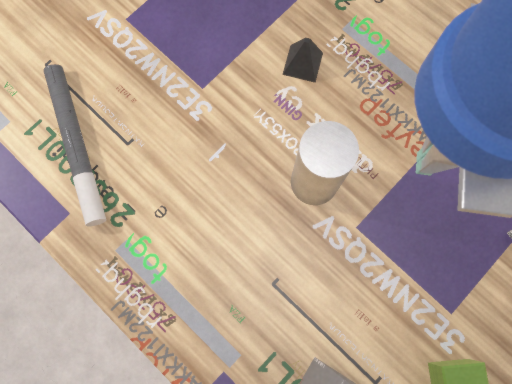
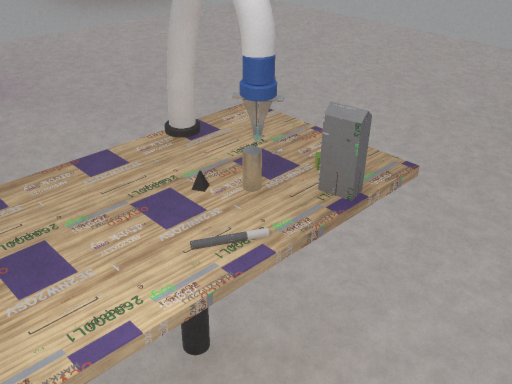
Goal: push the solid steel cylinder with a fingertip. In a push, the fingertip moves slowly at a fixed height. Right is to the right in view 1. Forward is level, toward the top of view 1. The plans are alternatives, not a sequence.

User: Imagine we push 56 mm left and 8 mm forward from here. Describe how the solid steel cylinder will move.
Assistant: It starts to tip over.

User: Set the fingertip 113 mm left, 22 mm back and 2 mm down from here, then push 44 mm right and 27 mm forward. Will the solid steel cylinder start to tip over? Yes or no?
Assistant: Yes
